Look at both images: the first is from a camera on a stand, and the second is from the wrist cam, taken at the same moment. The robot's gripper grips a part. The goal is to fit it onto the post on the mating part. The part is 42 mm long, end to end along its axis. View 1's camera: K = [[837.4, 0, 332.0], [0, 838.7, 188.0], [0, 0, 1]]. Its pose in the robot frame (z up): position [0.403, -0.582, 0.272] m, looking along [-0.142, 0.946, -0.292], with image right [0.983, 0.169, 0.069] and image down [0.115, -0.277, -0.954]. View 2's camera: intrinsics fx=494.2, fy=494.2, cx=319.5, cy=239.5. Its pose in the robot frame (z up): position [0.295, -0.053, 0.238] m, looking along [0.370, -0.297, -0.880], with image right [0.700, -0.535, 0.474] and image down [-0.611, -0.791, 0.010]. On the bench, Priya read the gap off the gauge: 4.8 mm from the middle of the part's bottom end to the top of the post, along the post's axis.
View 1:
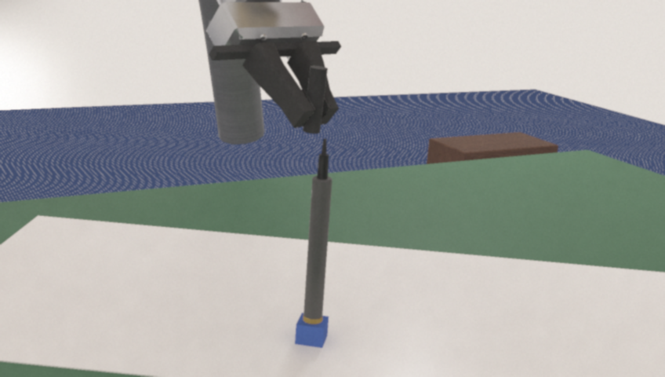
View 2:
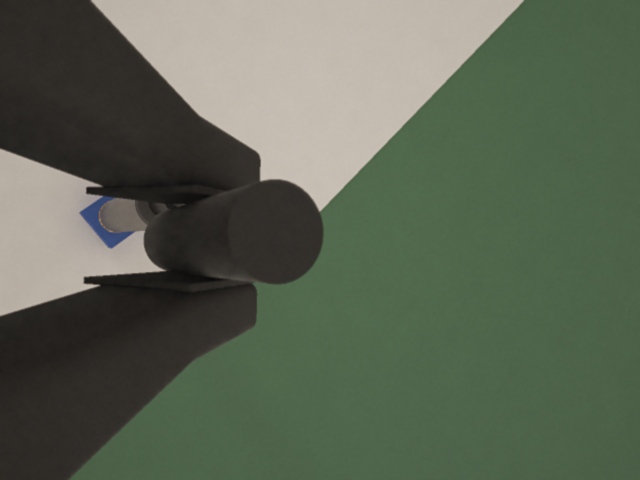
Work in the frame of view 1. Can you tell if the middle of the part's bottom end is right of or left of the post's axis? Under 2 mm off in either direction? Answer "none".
Left
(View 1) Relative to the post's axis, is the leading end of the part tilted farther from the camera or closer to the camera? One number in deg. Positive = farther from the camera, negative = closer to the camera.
1
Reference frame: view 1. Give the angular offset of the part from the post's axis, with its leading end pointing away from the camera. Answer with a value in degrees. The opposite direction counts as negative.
1
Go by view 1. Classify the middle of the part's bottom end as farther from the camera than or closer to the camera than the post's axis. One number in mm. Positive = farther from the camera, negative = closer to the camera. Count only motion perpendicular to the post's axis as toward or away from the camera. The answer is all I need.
-3
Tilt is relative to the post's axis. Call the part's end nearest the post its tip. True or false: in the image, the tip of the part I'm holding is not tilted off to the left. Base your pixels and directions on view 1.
False
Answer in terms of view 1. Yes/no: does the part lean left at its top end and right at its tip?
no
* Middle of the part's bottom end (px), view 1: [311, 131]
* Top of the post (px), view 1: [325, 138]
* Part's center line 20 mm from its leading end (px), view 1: [314, 101]
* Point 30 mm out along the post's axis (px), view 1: [328, 93]
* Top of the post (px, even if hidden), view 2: [191, 194]
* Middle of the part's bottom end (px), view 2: [175, 240]
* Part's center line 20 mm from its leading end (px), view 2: [212, 237]
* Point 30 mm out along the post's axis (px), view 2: [245, 178]
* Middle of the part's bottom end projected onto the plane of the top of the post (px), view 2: [170, 240]
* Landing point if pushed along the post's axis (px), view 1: [310, 139]
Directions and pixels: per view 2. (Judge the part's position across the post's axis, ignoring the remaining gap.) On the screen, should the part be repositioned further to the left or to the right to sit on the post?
It should be repositioned further to the right.
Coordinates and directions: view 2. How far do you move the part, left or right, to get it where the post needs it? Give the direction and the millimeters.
4 mm right
